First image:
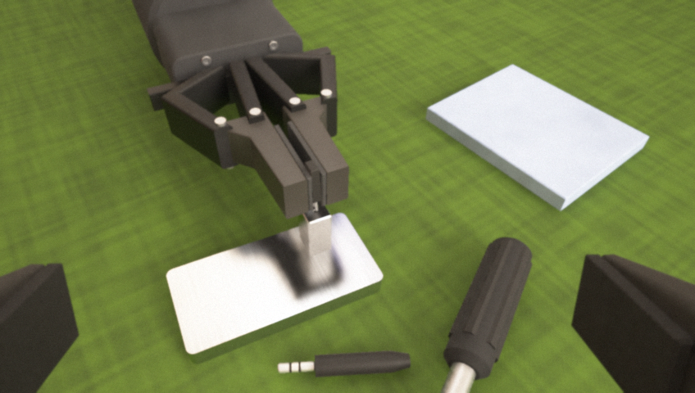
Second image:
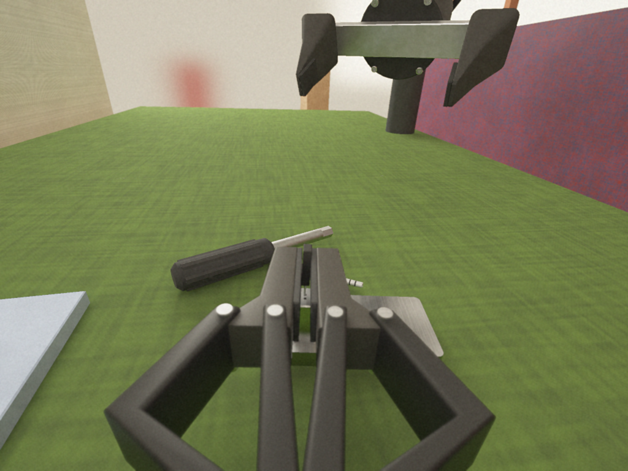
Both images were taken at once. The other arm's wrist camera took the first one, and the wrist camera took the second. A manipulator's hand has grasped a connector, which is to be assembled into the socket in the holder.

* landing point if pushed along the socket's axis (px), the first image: [315, 209]
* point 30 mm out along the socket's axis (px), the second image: [306, 238]
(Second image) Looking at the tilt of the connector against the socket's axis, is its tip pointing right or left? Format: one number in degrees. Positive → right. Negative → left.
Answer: -2
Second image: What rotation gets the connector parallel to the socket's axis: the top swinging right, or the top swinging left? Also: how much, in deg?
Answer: left, 2 degrees
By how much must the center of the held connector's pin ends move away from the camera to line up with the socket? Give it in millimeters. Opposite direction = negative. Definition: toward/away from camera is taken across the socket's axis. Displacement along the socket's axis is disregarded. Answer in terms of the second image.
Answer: -0.7
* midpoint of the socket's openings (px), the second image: [305, 296]
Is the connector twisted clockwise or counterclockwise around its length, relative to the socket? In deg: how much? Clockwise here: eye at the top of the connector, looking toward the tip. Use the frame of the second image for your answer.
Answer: Hard to tell from this view: probably between 7 degrees clockwise and 28 degrees counterclockwise. I'd look again from closer, or from another side.
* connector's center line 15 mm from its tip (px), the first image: [313, 182]
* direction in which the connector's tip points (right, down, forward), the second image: [-0.07, 0.88, 0.47]
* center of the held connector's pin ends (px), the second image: [304, 293]
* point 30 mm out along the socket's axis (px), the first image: [312, 154]
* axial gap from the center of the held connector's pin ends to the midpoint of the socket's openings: 1.1 mm
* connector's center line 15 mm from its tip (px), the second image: [306, 265]
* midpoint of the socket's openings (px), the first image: [314, 208]
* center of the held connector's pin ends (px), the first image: [315, 208]
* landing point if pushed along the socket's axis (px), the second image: [304, 295]
